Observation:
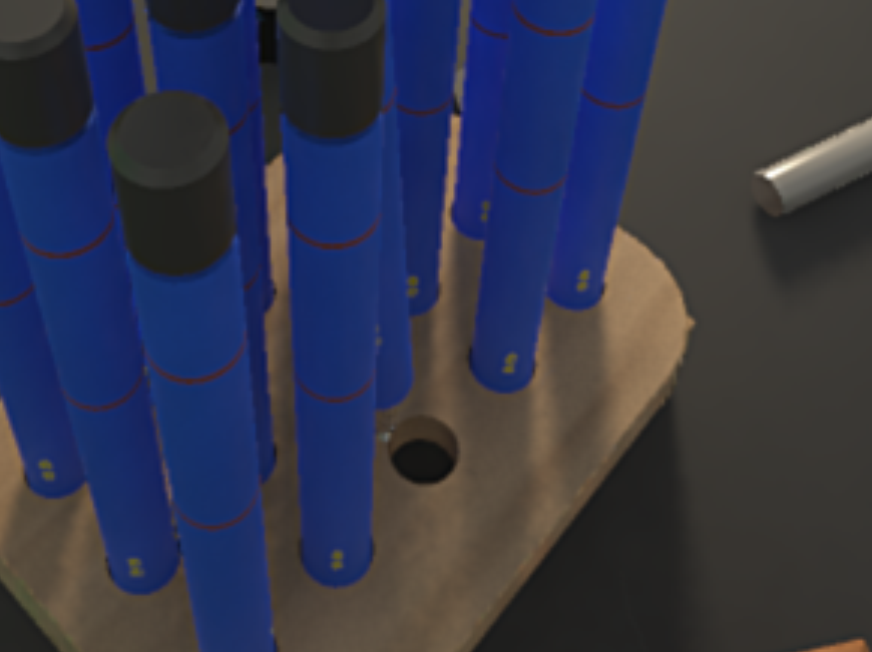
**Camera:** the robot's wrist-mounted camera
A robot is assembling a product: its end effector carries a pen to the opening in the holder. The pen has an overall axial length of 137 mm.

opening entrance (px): [423, 449]
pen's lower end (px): [384, 439]
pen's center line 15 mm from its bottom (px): [379, 387]
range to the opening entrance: 21.0 cm
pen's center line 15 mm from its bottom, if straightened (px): [386, 385]
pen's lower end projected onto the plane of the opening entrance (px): [383, 447]
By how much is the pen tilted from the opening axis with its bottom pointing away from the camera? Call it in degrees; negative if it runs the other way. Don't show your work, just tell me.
1
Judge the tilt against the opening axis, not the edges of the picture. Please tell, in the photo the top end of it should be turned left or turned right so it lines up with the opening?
right
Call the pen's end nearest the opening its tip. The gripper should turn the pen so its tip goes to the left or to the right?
So the tip goes to the left.
